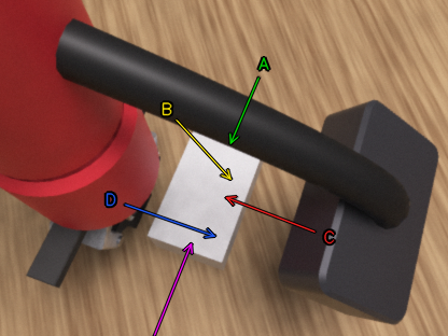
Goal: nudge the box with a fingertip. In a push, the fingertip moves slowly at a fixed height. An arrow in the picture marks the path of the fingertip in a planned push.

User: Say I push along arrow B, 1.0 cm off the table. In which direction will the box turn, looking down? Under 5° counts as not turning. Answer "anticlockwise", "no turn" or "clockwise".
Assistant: clockwise
